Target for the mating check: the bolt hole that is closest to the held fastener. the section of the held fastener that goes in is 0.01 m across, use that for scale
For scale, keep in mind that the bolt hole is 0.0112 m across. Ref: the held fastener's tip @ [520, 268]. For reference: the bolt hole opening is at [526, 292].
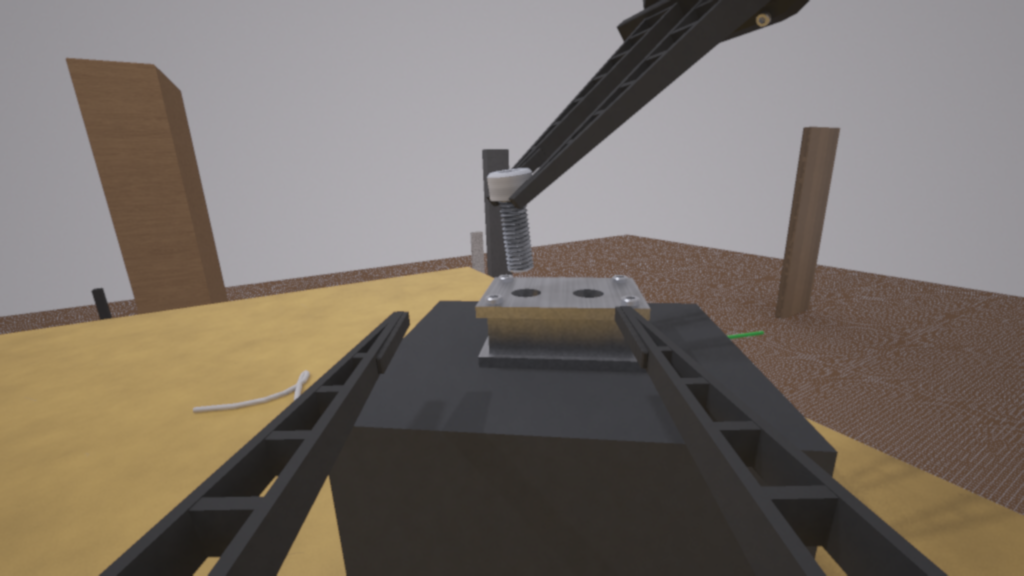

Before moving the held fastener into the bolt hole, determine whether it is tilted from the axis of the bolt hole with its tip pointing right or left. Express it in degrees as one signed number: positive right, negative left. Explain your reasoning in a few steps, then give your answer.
Tip at [520, 268]
30 mm back along its center line: [510, 186]
If it were straight, that would be at [519, 185]
The difference has a component of 8.0 px left
At about 2.85 px/mm, that's 8.0 / 2.85 = 2.8 mm
Its back end leans asin(2.8 / 30) = 5° that way, so its tip points right
Final answer: +5
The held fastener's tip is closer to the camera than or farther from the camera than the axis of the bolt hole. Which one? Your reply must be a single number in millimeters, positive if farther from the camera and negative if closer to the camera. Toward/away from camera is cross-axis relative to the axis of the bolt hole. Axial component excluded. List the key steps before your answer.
Tip at [520, 268], bolt hole at [526, 292]
Gap along the axis ≈ 8.5 mm
Pushed straight in, it lands at [521, 290]
Its miss has a component of 2.5 px farther from the camera
Scale that way ≈ 0.75 px/mm
Offset = 2.5 / 0.75 = 3.3 mm
Final answer: +3.3
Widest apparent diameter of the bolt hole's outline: 30 px
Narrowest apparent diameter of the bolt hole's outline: 9 px
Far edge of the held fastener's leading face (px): [520, 264]
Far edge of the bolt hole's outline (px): [525, 288]
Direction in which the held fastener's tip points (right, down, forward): [0.12, 0.93, 0.34]
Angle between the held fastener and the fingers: 59°
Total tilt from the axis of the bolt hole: 7°
